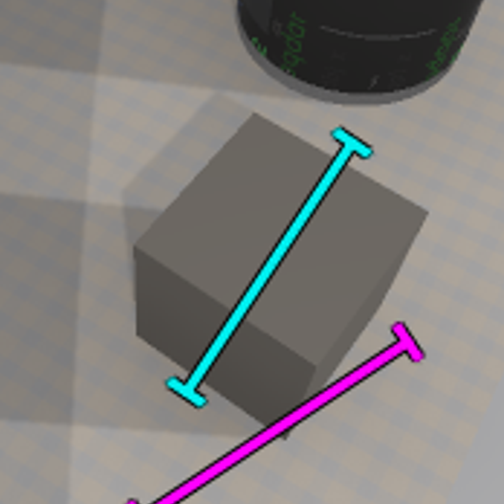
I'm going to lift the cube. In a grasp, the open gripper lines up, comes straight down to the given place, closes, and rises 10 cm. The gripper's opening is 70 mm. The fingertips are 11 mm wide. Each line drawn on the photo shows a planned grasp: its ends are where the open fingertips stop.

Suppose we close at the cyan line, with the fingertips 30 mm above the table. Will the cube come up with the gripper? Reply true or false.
true
